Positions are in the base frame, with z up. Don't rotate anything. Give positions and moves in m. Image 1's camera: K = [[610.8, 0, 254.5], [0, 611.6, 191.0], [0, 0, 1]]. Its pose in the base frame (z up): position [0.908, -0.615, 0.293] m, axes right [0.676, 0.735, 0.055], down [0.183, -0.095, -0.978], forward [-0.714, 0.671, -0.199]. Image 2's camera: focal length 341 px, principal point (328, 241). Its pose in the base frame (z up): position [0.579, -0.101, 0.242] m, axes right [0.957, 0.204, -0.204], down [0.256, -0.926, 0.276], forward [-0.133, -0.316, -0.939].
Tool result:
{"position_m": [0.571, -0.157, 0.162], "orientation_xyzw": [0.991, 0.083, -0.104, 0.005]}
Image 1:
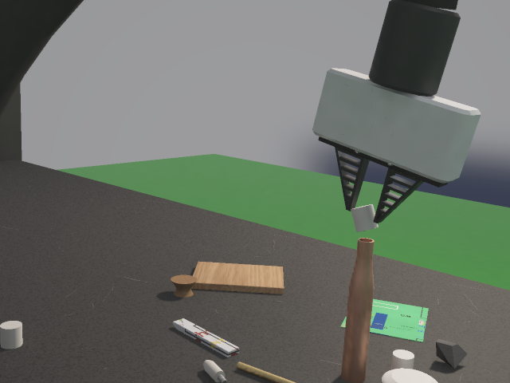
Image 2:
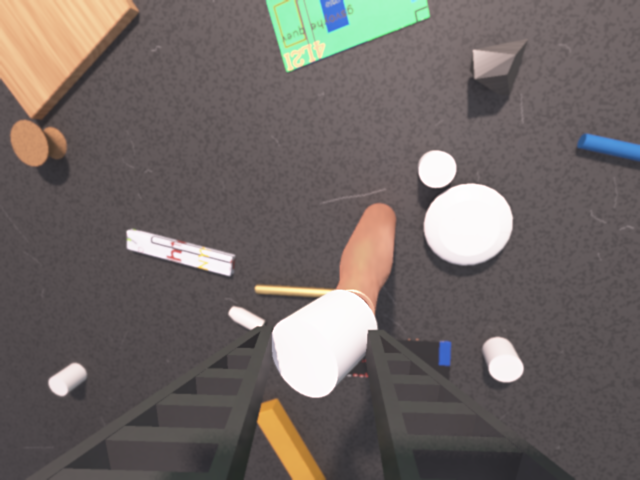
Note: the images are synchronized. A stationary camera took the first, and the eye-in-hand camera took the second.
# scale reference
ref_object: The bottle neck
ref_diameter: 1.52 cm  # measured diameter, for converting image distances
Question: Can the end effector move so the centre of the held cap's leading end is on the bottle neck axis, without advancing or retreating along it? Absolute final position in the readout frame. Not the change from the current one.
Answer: [0.572, -0.158, 0.162]
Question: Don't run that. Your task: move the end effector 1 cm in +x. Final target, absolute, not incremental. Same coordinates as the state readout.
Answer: [0.581, -0.157, 0.162]
